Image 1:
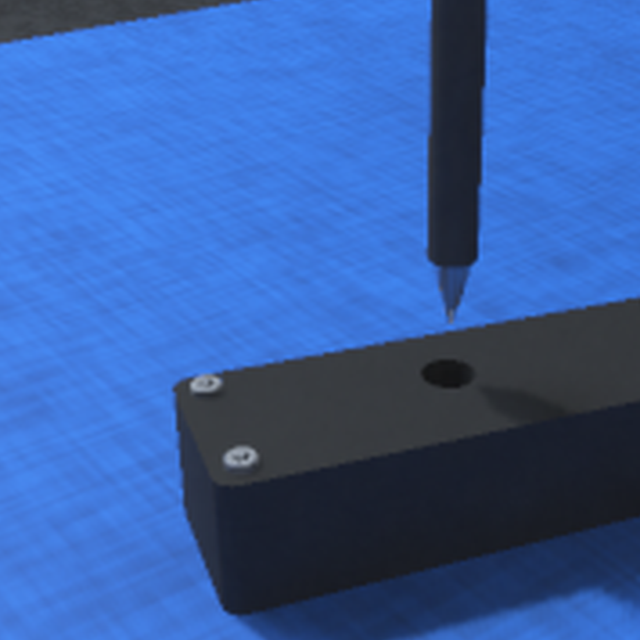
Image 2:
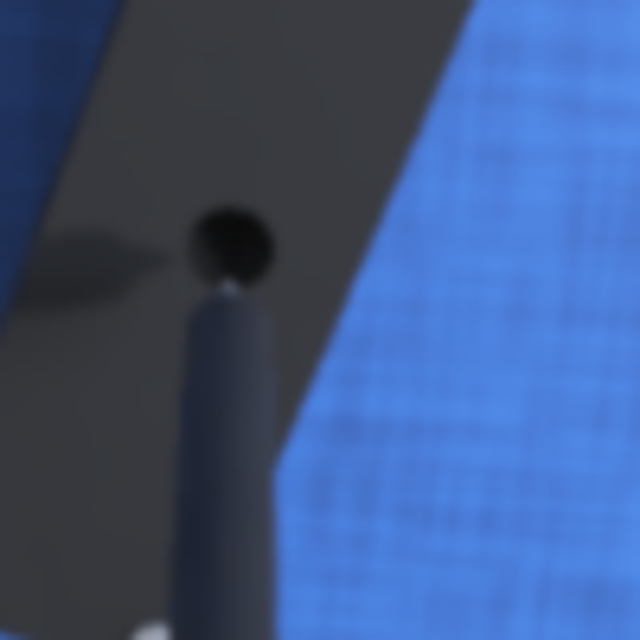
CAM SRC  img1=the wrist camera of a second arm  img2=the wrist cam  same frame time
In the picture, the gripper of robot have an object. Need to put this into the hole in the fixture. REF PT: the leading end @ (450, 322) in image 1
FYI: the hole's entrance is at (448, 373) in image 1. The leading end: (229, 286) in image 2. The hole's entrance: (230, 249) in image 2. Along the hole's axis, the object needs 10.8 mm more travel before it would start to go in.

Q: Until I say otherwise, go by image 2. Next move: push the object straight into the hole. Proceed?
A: Yes. It's lined up and straight, so guide it straight in.
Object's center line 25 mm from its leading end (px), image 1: (454, 195)
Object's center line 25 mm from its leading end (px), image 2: (227, 380)
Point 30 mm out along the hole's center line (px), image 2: (226, 354)
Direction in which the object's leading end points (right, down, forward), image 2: [-0.01, -0.36, 0.93]
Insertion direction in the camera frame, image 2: [-0.01, -0.36, 0.93]
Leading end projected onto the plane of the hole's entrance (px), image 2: (230, 251)
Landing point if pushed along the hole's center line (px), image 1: (449, 373)
